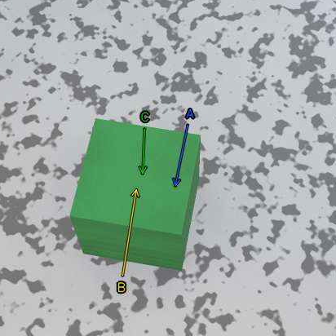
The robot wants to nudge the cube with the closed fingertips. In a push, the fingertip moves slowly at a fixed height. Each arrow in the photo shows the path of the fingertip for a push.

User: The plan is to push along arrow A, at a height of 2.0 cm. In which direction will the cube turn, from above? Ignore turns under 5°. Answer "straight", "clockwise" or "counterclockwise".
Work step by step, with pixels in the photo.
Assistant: The push goes from [187, 124] to [175, 185].
In the photo, it goes mostly down.
The center of mass is at [139, 196].
The push's line passes right of the center of mass.
Pushing down, right of the center of mass, turns it clockwise.
Answer: clockwise
